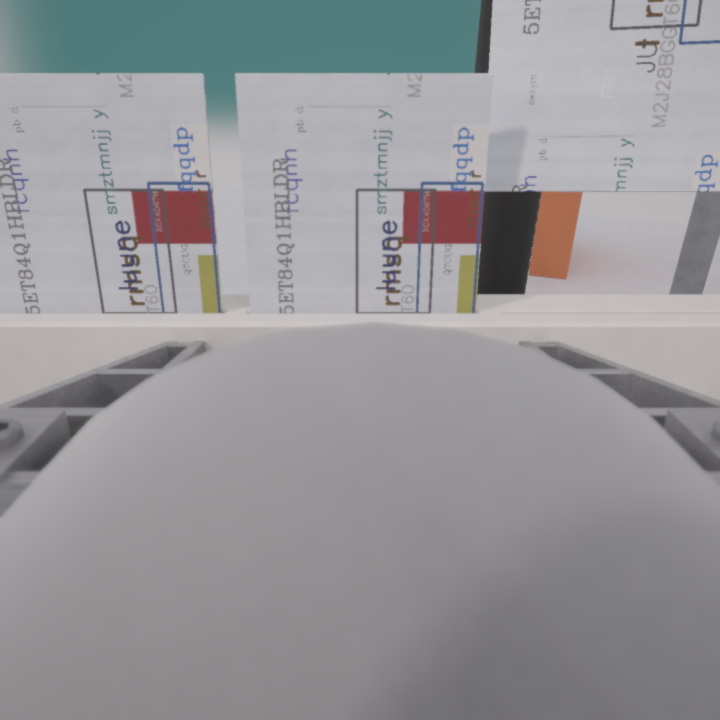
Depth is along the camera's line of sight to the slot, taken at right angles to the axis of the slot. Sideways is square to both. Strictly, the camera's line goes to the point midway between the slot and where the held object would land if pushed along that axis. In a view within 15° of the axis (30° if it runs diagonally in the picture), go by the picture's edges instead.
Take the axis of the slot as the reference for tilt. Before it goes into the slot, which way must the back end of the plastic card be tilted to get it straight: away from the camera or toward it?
The back end must be tilted 7.3° toward the camera.

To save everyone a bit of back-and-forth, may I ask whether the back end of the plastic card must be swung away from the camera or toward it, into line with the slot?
Toward

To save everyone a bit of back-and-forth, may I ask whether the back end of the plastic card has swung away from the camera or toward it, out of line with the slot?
Away

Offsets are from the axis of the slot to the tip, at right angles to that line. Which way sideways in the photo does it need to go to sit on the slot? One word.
right

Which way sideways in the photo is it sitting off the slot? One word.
left

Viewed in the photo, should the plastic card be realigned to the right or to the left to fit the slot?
Right

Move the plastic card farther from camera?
No

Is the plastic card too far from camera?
Yes

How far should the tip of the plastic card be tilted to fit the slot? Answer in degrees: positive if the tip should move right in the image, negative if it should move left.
-2.3°
